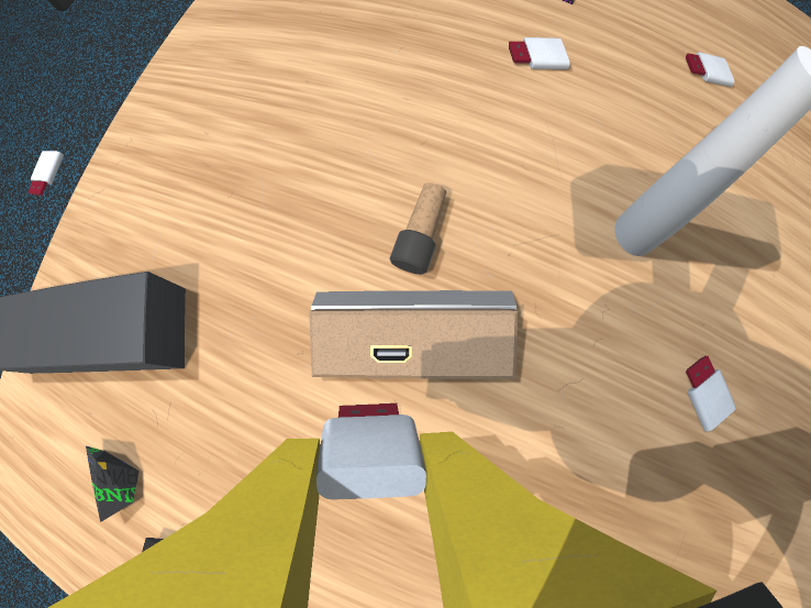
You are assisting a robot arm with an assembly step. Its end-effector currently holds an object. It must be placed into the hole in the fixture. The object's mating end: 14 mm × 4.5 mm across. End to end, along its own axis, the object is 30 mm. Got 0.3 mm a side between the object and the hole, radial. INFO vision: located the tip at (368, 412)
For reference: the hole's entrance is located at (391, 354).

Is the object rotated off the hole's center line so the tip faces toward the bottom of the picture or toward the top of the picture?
Up

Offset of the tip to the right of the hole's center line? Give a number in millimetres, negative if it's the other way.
0.0

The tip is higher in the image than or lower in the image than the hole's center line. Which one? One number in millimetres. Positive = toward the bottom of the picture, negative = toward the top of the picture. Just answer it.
-0.1

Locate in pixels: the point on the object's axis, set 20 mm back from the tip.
(370, 454)

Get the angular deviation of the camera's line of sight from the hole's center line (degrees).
11.8

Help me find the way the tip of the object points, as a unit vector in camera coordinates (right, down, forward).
[0.04, -0.29, 0.96]

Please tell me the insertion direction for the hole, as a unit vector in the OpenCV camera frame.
[0.18, -0.16, 0.97]

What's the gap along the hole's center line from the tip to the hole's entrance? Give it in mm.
Hard to tell from nearly end-on: roughly 64 to 84 mm. A side view would settle it.

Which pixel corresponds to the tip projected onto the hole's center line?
(368, 412)

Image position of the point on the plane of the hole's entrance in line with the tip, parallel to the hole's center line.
(391, 354)
